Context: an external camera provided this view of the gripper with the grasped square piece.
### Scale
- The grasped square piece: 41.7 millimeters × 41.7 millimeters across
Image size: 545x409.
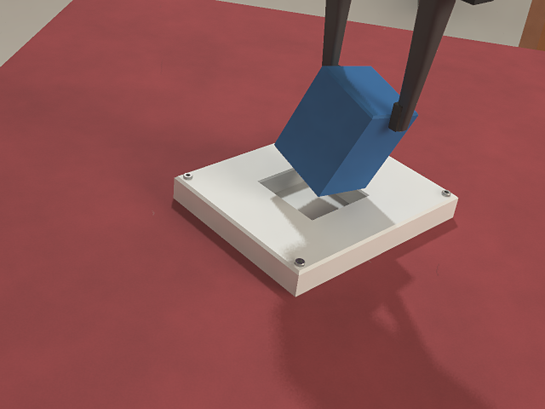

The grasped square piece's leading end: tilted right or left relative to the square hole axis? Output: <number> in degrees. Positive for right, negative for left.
-21
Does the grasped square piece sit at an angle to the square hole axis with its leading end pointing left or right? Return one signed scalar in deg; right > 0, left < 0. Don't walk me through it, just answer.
-21
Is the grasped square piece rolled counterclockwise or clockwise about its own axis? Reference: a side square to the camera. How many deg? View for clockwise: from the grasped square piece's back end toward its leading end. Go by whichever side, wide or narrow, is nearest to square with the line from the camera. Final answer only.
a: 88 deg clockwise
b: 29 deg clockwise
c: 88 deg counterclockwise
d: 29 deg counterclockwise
b
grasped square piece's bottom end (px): (319, 168)
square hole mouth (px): (313, 188)
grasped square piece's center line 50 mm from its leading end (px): (365, 99)
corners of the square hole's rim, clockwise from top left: (259, 181), (314, 160), (367, 195), (312, 218)
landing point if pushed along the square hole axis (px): (316, 187)
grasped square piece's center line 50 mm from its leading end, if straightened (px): (332, 88)
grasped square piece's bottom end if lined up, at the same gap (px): (316, 169)
